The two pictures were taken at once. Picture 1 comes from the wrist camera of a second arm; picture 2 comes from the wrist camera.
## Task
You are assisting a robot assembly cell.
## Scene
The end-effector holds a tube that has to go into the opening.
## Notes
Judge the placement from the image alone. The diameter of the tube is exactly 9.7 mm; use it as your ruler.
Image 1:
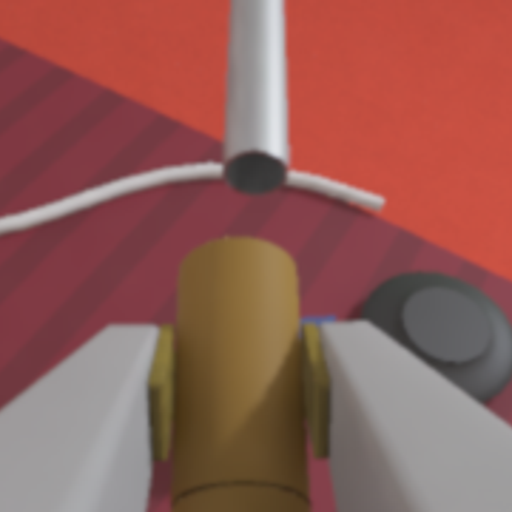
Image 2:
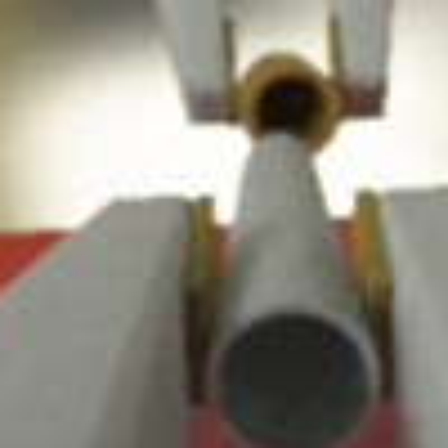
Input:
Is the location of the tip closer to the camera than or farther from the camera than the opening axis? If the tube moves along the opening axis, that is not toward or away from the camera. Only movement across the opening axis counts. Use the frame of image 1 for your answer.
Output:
farther
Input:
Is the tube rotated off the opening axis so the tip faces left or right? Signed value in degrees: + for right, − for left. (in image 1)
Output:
-2
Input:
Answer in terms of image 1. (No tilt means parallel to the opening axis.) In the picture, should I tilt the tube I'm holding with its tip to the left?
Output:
No
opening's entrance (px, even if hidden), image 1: (237, 272)
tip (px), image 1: (255, 173)
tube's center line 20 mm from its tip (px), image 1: (256, 85)
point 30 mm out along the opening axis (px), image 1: (235, 110)
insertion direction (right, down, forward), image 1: [0.01, 0.74, -0.67]
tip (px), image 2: (279, 174)
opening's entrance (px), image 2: (291, 112)
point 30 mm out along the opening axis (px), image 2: (304, 133)
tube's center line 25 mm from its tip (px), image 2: (281, 205)
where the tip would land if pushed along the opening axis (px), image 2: (272, 153)
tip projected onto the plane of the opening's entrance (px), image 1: (259, 299)
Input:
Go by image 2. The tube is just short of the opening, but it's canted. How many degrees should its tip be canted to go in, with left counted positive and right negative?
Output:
+2°
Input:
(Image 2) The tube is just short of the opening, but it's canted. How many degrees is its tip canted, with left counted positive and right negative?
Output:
-2°
